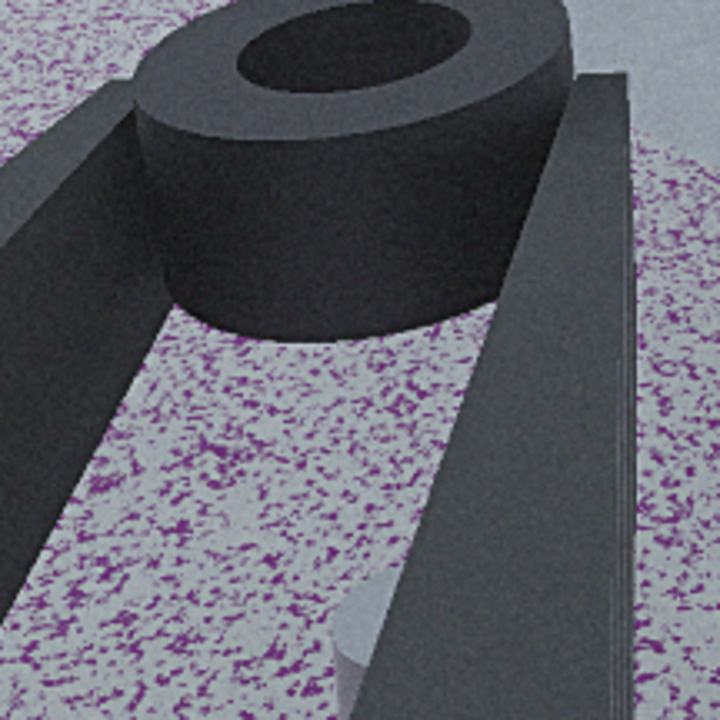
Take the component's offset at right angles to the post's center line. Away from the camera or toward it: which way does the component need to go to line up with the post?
toward
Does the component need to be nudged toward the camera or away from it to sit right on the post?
Toward it
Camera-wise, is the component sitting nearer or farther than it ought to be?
farther
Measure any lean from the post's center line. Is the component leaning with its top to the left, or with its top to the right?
Top to the left
